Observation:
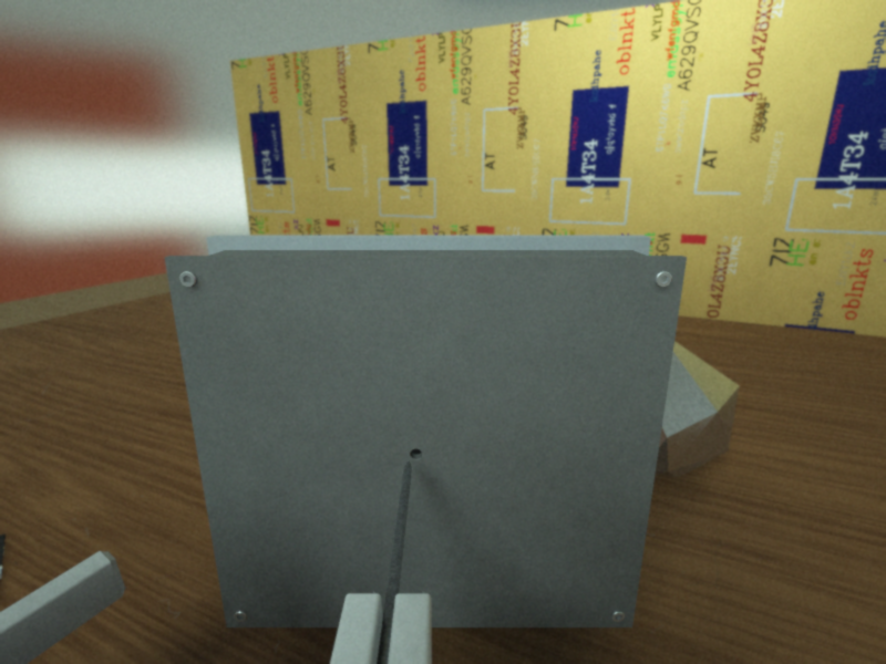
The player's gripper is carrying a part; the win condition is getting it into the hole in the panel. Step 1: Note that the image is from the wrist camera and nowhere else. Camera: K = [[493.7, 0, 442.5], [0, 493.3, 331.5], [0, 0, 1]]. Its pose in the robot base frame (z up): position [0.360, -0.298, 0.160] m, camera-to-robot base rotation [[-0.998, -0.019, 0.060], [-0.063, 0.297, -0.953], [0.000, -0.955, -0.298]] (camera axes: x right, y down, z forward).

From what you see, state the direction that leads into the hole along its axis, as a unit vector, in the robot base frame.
[0.06, -1.00, 0.00]

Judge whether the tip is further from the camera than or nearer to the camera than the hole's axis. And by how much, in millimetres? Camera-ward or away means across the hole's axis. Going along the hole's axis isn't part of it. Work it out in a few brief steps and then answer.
Tip at [408, 461], hole at [416, 454]
Gap along the axis ≈ 6.1 mm
Pushed straight in, it lands at [410, 449]
Its miss has a component of 4.5 px nearer to the camera
Scale that way ≈ 3.09 px/mm
Offset = 4.5 / 3.09 = 1.5 mm
Final answer: nearer, 1.5 mm

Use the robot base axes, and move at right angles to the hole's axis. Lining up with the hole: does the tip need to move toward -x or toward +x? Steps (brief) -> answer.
Move to the right ≈ 1.9 mm, along [-0.99, -0.06, -0.11]
Move further from the camera ≈ 1.4 mm, along [0.11, 0.01, -0.99]
x: 1.9 × -0.99 + 1.4 × 0.11 = -1.7 mm
Final answer: -x

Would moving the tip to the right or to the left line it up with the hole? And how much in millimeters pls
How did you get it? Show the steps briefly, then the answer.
Tip at [408, 461], hole at [416, 454]
Gap along the axis ≈ 6.1 mm
Pushed straight in, it lands at [410, 449]
Its miss has a component of 6.7 px to the left
Scale that way ≈ 3.51 px/mm
Offset = 6.7 / 3.51 = 1.9 mm
Final answer: right, 1.9 mm

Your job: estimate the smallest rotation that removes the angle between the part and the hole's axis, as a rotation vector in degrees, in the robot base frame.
[0, 0, 0]

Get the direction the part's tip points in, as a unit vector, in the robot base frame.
[0.06, -1.00, 0.00]

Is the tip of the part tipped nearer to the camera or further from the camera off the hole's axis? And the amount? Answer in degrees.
0°

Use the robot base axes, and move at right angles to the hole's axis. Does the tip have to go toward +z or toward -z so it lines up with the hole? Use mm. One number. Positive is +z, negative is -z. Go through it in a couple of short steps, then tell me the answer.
Move to the right ≈ 1.9 mm, along [-0.99, -0.06, -0.11]
Move further from the camera ≈ 1.4 mm, along [0.11, 0.01, -0.99]
z: 1.9 × -0.11 + 1.4 × -0.99 = -1.6 mm
Final answer: -1.6
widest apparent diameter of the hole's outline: 11 px
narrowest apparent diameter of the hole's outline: 10 px
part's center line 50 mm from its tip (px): [389, 616]
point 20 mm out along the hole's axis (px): [412, 497]
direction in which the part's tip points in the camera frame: [0.00, -0.30, 0.95]
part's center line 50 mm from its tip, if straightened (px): [389, 616]
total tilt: 0°
